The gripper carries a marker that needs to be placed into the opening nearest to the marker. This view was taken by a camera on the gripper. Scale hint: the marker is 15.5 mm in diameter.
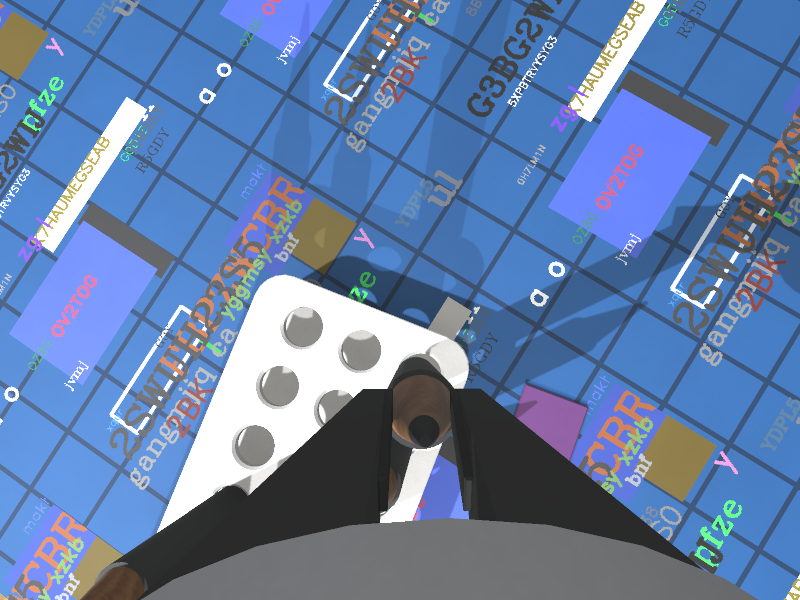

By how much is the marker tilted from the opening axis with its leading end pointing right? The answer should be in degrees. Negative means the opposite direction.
-4
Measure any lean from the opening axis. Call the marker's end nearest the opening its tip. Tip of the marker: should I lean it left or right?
Right.
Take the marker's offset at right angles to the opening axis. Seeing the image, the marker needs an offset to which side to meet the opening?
The right
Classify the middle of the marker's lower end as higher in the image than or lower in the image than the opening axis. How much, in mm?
Lower, 0.2 mm
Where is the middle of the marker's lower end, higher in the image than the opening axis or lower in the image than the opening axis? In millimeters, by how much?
Lower, 0.2 mm
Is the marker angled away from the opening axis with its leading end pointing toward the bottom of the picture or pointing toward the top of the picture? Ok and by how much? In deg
0°
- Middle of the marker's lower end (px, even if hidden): (415, 376)
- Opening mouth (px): (420, 374)
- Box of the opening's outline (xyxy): [399, 353, 441, 395]
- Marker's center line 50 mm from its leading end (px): (417, 387)
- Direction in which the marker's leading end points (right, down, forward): [0.01, 0.08, 1.00]
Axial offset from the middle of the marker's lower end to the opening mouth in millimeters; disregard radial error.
Can't tell exactly from nearly end-on: roughly 0 to 23 mm. A side view would settle it.
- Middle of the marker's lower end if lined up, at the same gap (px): (419, 376)
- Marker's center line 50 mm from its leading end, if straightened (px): (407, 388)
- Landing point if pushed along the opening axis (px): (417, 374)
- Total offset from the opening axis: 1.3 mm
